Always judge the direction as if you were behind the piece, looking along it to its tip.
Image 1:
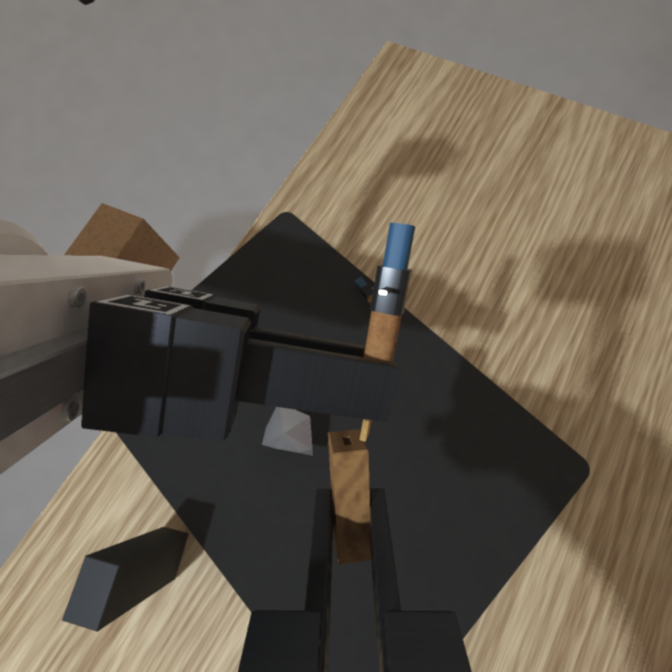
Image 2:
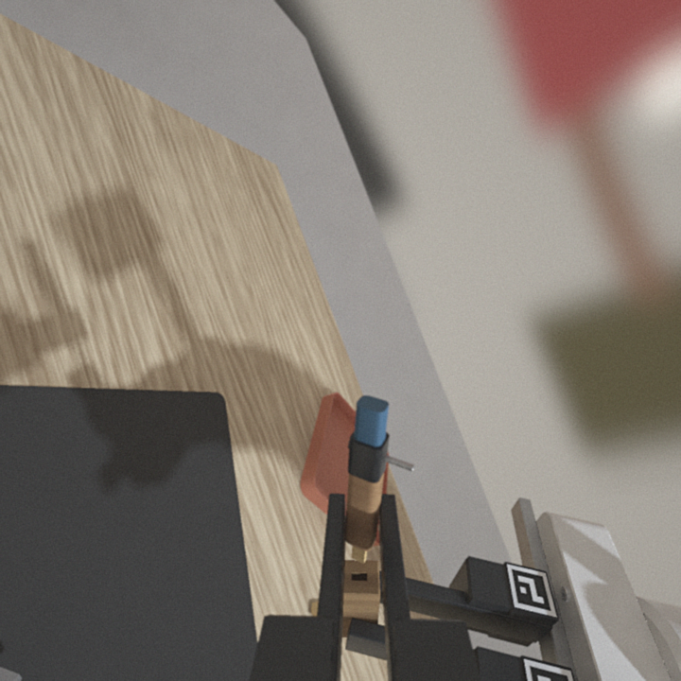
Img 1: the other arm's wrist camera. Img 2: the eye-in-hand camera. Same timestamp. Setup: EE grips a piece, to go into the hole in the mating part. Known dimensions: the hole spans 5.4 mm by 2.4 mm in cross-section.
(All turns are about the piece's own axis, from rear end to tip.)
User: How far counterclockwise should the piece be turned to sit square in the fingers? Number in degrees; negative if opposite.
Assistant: 24.0
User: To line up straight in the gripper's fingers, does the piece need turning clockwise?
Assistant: No
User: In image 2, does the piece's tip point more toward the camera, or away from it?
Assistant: Away
